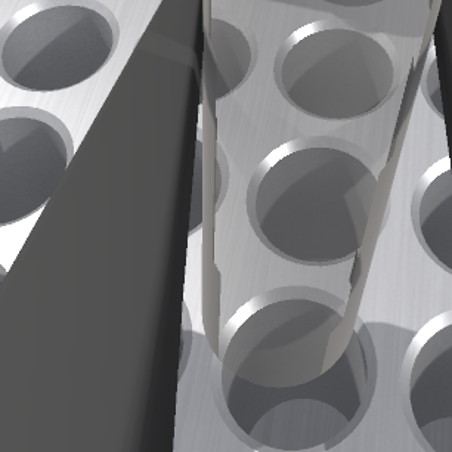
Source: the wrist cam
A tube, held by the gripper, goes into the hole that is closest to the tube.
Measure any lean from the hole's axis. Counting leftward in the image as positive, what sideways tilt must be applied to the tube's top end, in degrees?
6°

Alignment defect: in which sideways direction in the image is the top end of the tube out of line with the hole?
Right

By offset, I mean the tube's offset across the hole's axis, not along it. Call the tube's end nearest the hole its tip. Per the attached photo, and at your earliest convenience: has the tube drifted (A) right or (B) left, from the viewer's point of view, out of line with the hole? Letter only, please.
B

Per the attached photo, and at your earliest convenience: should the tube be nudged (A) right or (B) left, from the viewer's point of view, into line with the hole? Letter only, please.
A

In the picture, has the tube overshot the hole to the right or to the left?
It has overshot to the left.

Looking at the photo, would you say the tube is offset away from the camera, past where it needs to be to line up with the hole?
Yes

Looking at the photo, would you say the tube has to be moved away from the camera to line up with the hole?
No
